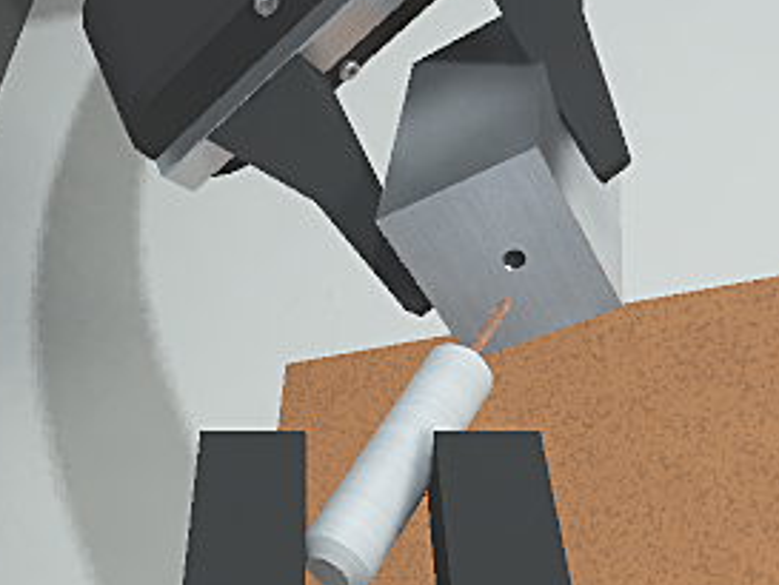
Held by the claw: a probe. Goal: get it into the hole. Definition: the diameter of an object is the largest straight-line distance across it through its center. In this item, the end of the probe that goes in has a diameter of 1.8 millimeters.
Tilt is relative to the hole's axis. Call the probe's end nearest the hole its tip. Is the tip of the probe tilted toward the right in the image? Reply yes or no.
yes
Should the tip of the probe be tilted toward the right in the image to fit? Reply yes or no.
no
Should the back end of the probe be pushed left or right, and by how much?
Right, 20°
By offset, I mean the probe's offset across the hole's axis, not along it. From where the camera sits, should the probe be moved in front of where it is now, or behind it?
behind
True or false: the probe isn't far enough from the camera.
True
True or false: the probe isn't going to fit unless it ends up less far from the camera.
False
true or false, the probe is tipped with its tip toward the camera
true
